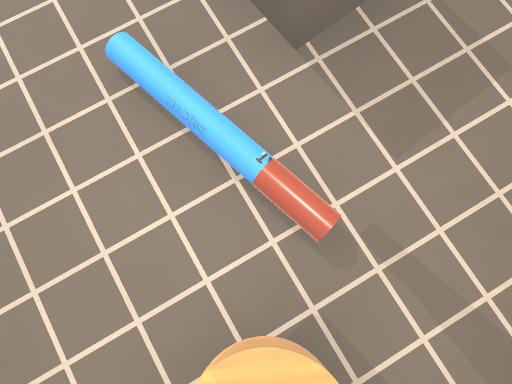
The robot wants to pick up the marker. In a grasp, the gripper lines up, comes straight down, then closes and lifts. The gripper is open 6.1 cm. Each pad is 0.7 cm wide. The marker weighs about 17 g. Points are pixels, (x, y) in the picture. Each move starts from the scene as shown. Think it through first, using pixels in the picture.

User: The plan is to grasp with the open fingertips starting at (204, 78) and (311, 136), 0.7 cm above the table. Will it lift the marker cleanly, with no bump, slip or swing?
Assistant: Way in: clear.
Between the pads: nothing. They close 0.5 cm to the side of it.
Answer: No.

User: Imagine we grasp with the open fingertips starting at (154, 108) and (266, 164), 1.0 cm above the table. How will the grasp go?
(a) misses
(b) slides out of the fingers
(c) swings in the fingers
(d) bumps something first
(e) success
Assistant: Way in: a finger hits the marker at (264, 166).
Answer: d

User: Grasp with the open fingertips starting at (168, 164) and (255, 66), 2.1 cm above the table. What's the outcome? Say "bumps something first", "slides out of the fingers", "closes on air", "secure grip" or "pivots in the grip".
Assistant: Way in: clear.
Between the pads: nothing. They close 0.4 cm short of it.
Answer: closes on air
